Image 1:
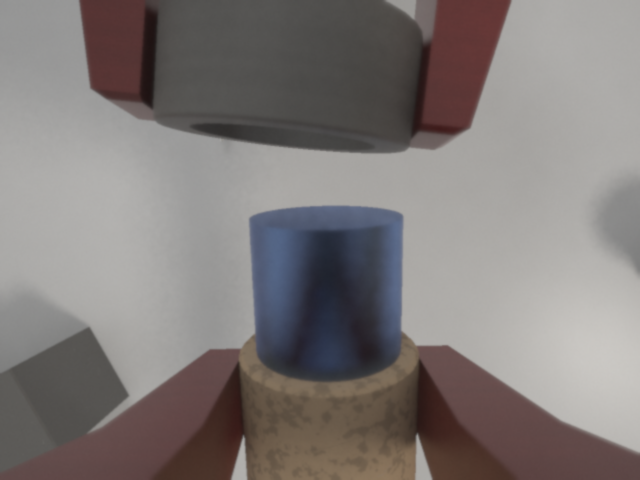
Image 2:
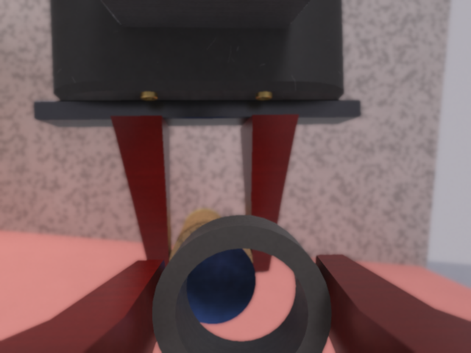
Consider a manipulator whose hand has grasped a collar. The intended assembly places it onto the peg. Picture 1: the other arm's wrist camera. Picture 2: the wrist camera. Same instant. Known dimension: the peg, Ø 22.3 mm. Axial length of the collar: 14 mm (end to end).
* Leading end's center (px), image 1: [284, 138]
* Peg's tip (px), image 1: [325, 215]
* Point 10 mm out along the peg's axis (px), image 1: [324, 145]
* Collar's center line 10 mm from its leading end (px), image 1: [291, 63]
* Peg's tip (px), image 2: [214, 281]
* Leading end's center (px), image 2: [240, 287]
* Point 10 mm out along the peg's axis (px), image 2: [217, 292]
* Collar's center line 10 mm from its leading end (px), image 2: [241, 305]
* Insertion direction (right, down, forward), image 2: [-0.12, 0.06, 0.99]
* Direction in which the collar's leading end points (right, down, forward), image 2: [0.00, -0.03, 1.00]
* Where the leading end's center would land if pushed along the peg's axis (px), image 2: [235, 275]
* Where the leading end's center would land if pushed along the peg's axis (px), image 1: [287, 217]
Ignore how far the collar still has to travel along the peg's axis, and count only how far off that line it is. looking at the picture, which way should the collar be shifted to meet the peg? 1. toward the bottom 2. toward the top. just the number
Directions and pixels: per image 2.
1
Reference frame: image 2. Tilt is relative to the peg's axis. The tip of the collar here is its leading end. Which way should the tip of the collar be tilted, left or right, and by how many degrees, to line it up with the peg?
Left, 7 degrees
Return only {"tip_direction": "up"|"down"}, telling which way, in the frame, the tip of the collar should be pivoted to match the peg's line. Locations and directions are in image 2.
{"tip_direction": "down"}
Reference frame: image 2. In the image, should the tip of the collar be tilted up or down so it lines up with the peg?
down
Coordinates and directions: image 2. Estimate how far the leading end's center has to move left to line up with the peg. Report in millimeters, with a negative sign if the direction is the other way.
5
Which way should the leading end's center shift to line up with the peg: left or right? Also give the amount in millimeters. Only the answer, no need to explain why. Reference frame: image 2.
5 mm left
